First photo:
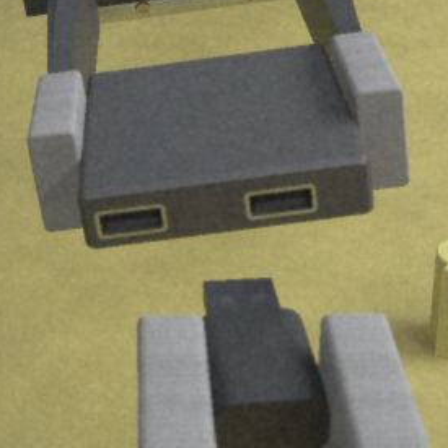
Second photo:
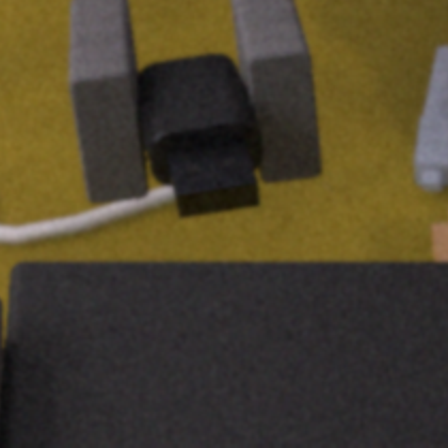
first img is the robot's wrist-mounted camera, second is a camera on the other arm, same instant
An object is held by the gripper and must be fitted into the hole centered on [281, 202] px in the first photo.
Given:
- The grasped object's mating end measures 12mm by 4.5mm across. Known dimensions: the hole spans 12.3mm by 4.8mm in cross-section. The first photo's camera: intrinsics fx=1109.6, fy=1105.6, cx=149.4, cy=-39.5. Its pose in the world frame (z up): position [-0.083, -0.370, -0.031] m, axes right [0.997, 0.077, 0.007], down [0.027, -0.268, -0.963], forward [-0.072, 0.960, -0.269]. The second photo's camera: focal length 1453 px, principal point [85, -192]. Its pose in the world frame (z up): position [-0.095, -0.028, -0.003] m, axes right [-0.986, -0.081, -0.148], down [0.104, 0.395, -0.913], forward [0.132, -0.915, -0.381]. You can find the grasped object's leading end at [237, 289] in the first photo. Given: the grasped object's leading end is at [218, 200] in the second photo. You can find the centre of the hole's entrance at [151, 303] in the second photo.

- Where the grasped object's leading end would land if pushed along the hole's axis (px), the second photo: [235, 308]
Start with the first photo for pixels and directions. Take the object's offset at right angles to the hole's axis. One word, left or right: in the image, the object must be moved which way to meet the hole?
right
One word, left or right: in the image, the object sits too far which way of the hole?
left
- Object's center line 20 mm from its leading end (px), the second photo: [199, 127]
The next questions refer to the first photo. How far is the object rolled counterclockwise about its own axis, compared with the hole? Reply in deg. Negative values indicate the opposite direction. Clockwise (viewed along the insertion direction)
-8
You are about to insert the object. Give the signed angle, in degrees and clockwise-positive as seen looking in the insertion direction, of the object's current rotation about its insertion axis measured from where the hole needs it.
+8°
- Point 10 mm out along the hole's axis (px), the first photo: [287, 231]
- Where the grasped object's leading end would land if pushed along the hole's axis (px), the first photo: [226, 212]
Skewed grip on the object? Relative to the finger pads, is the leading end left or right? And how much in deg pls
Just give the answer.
4° left
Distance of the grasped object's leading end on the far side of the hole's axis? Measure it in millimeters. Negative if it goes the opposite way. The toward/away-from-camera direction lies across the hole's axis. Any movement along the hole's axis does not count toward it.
0
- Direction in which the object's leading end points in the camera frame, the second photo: [0.07, 0.32, -0.94]
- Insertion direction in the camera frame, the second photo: [0.00, 0.32, -0.95]
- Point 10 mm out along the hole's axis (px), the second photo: [148, 255]
